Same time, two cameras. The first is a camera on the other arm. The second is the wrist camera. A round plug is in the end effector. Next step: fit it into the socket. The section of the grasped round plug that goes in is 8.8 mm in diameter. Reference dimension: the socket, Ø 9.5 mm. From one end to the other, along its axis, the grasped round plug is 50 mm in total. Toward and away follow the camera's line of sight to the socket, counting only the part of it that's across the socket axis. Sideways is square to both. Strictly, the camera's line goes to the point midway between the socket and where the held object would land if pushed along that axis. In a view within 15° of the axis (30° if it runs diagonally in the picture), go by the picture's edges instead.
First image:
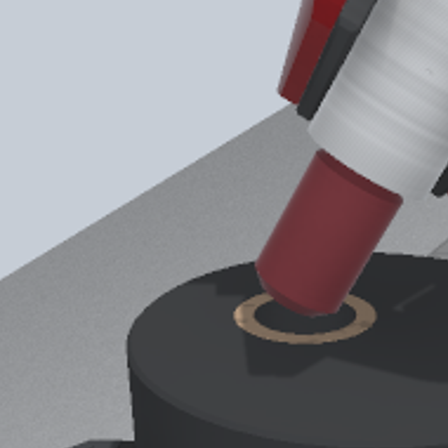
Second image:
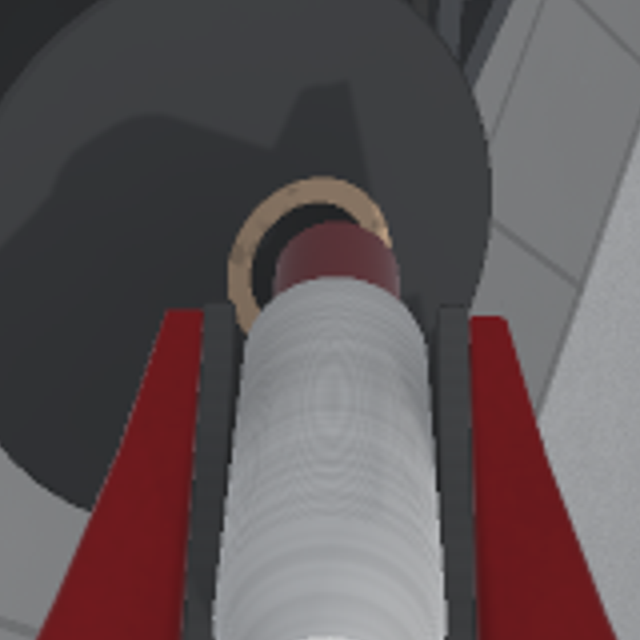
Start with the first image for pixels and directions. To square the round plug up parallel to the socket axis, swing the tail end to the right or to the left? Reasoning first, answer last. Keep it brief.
Leading end at (290, 297)
20 mm back along its center line: (404, 100)
If it were straight, that would be at (288, 69)
The difference has a component of 115.9 px to the right
At about 12.03 px/mm, that's 115.9 / 12.03 = 9.6 mm
Its tail end leans asin(9.6 / 20) = 29° that way, so its leading end points to the left
=> Left
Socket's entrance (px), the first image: (305, 314)
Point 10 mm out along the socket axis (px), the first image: (305, 208)
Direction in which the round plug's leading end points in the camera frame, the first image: [-0.48, 0.77, 0.41]
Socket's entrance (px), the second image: (310, 266)
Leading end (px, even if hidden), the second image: (337, 271)
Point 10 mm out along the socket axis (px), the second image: (378, 312)
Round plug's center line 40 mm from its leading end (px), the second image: (330, 591)
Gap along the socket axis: 1.6 mm
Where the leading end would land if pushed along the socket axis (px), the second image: (326, 265)
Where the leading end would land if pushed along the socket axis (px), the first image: (290, 313)
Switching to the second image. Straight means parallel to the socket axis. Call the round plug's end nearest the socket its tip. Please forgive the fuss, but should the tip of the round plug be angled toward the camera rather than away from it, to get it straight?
Yes
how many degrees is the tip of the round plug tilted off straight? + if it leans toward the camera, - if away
-21°
